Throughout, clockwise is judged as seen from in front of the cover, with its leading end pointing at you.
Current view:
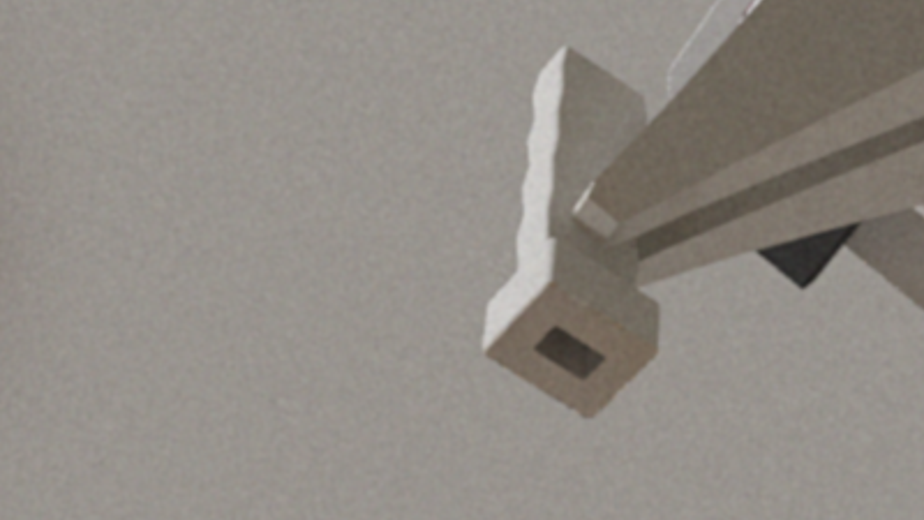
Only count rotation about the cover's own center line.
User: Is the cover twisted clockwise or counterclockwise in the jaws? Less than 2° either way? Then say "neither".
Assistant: clockwise
